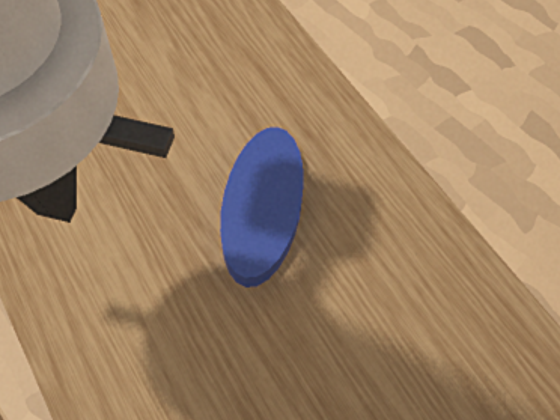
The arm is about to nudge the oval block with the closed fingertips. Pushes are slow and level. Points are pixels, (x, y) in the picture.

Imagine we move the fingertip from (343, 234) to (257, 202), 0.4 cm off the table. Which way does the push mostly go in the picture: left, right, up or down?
left

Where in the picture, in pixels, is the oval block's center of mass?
(262, 203)

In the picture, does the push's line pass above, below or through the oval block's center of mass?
Through it

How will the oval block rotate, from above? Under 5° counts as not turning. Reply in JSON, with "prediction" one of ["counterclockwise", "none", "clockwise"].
{"prediction": "none"}
